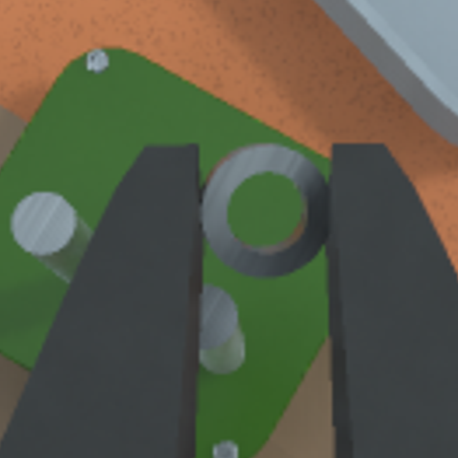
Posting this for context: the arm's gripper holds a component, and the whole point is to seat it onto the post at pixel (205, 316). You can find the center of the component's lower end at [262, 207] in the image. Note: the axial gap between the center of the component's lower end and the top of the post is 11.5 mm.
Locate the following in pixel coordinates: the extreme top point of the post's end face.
[205, 284]
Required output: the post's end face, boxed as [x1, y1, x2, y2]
[172, 284, 237, 348]
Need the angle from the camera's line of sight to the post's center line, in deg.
7
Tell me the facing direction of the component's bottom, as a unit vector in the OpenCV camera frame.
[-0.09, -0.17, 0.98]
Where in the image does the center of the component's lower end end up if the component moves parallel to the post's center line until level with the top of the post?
[262, 224]
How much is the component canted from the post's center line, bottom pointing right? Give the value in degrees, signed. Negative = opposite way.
-7
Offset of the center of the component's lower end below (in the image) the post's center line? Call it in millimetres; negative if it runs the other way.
-12.2
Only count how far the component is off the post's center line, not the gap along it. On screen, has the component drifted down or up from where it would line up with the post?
Up
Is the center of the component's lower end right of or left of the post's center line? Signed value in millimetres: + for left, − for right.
-7.6
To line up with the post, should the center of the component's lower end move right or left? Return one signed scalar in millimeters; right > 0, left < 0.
-7.6
